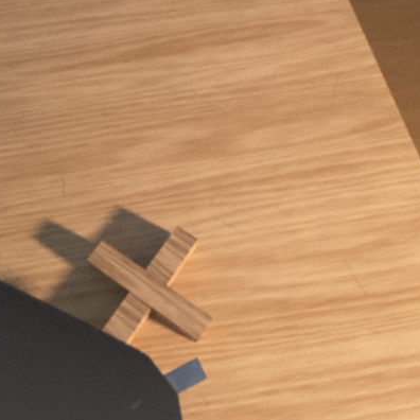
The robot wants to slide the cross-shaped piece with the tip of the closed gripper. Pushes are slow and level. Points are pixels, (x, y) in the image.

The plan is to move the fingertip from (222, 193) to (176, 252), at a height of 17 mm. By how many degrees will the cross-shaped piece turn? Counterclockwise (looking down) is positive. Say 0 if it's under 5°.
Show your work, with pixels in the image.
In the image, it goes mostly down.
The center of mass is at (148, 291).
The push's line passes through the center of mass.
Pushing down, through the center of mass, slides it with almost no turn.
Answer: 0
